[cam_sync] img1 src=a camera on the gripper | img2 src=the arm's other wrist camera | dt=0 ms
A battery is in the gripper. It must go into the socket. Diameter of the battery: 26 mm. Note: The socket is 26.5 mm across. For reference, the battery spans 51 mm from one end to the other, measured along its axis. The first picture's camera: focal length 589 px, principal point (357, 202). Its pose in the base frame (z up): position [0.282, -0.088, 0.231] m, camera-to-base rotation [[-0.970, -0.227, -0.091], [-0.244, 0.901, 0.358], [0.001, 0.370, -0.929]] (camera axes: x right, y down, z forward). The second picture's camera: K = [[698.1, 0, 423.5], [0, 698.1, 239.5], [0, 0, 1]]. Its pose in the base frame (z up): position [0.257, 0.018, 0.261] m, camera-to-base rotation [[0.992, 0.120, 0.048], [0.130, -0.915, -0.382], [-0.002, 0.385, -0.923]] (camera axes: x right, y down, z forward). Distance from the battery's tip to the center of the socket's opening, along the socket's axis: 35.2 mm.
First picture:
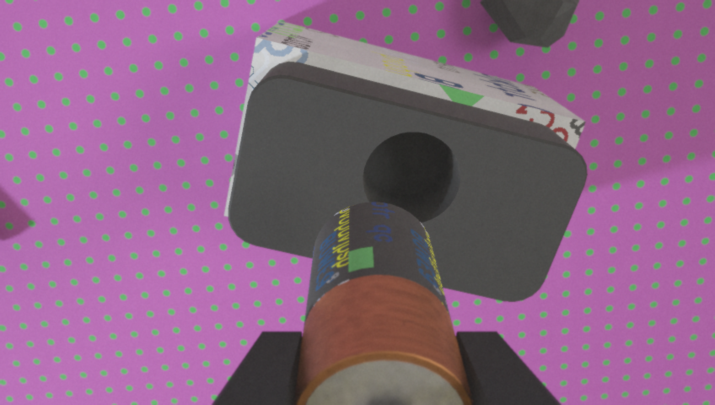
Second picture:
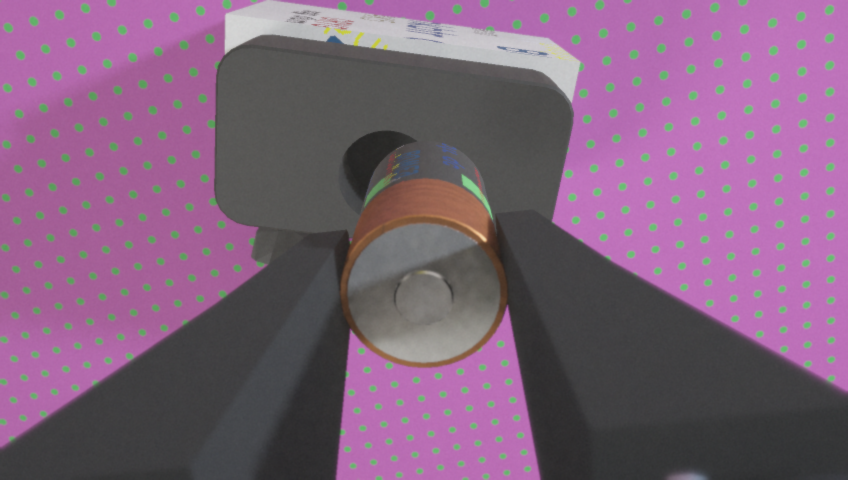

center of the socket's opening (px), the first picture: (411, 179)
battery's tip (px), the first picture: (372, 255)
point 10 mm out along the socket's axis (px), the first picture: (415, 192)
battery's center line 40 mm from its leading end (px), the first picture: (380, 379)
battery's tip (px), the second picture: (426, 198)
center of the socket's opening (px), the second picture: (387, 178)
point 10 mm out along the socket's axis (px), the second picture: (385, 190)
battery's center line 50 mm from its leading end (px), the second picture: (423, 295)
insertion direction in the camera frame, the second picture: [0.00, -0.38, 0.92]
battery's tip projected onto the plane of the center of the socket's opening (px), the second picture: (426, 155)
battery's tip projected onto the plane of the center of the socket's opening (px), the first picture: (369, 197)
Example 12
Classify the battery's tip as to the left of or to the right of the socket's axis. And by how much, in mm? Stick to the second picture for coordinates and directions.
right, 10.0 mm
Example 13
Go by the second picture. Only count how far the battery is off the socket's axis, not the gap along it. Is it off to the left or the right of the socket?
right
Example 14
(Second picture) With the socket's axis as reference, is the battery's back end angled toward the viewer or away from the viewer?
toward
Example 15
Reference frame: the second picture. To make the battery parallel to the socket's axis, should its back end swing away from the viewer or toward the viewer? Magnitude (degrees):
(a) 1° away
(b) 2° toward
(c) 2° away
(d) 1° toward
c
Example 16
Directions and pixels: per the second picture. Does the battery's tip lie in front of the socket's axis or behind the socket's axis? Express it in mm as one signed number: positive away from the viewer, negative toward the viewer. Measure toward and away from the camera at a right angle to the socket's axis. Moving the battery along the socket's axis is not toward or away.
-7.5
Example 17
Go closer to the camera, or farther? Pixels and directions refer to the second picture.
Farther.
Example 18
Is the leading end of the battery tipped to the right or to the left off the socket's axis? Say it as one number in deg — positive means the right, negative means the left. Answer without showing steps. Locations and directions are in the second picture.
1
